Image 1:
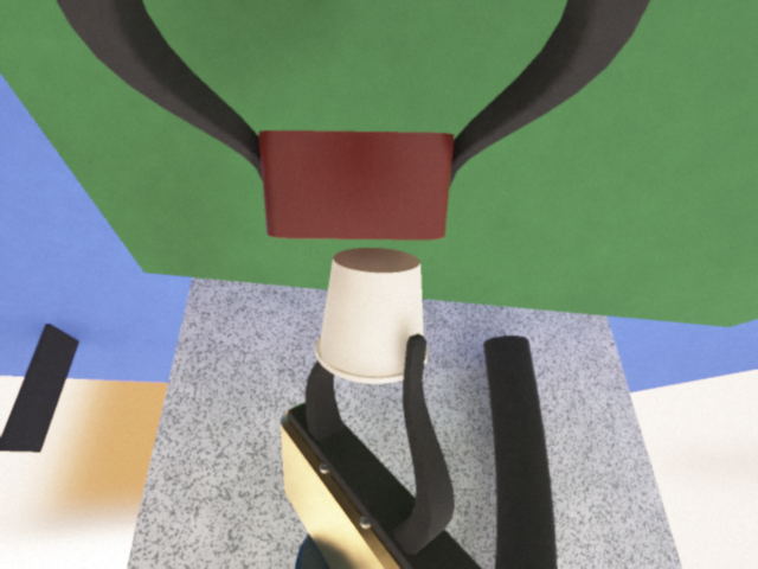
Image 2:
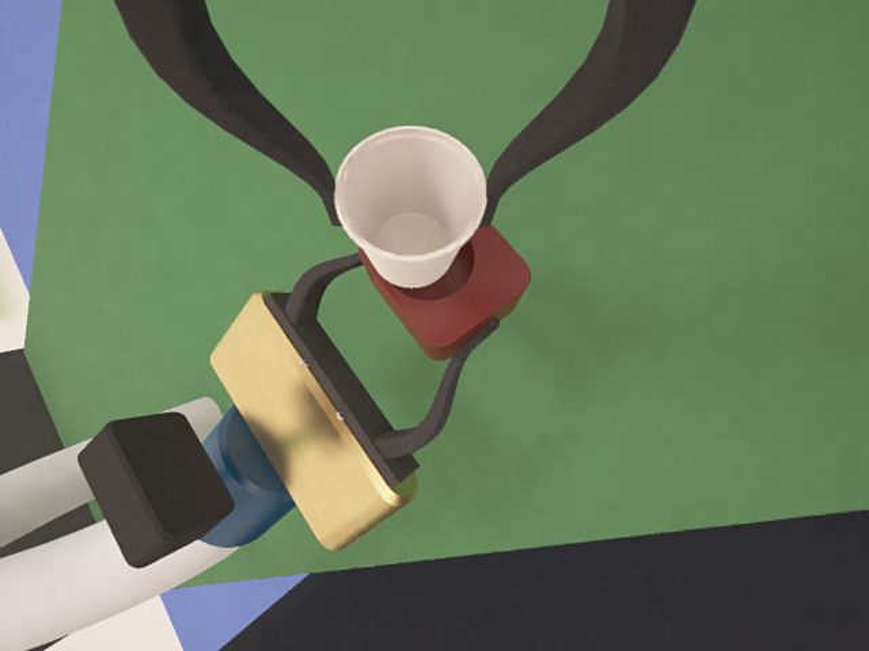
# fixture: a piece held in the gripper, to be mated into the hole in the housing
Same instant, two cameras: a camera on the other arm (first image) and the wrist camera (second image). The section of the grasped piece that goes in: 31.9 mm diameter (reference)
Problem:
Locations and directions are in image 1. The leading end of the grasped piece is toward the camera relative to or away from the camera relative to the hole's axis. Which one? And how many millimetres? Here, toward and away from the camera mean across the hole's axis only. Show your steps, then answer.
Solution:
Image 1: leading end at [376, 259], hole at [369, 227]
Image 2: leading end at [411, 248], hole at [428, 257]
Let g be the gap along the axis, d the offset away from image 1's camera, and s the offset to the right in image 1
s ≈ 3.0 mm
In image 1 it looks 11.2 mm out along the axis: 0.99 g - 0.16 d = 11.2
In image 2 it looks -6.3 mm across the axis (right is positive): 0.81 d - 0.58 s = -6.3
Solving: g = 10.4 mm, d = -5.6 mm
Answer: 5.6 mm toward
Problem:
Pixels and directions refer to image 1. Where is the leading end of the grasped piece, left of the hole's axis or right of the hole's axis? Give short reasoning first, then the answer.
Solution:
Leading end at [376, 259], hole at [369, 227]
Gap along the axis ≈ 10.4 mm
Pushed straight in, it lands at [377, 230]
Its miss has a component of 8.1 px right
Scale that way ≈ 2.74 px/mm
Offset = 8.1 / 2.74 = 3.0 mm
Answer: Right
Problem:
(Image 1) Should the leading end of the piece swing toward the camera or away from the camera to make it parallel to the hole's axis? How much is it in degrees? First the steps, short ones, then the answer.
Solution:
Leading end at [376, 259]
30 mm back along its center line: [372, 331]
If it were straight, that would be at [374, 332]
The difference has a component of 1.4 px away from the camera
At about 1.11 px/mm, that's 1.4 / 1.11 = 1.3 mm
Its rear end leans asin(1.3 / 30) = 2° that way, so its leading end points toward the camera
Answer: 2° away
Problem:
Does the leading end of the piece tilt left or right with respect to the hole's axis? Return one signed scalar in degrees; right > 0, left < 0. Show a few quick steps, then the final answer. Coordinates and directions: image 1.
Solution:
Leading end at [376, 259]
30 mm back along its center line: [372, 331]
If it were straight, that would be at [374, 332]
The difference has a component of 2.4 px left
At about 2.52 px/mm, that's 2.4 / 2.52 = 1.0 mm
Its rear end leans asin(1.0 / 30) = 2° that way, so its leading end points right
Answer: +2
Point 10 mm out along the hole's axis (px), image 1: [368, 254]
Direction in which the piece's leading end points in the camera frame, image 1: [0.04, -0.93, -0.37]
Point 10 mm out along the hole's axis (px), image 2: [428, 246]
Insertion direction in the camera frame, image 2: [0.04, 0.25, 0.97]
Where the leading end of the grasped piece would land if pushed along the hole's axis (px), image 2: [413, 260]
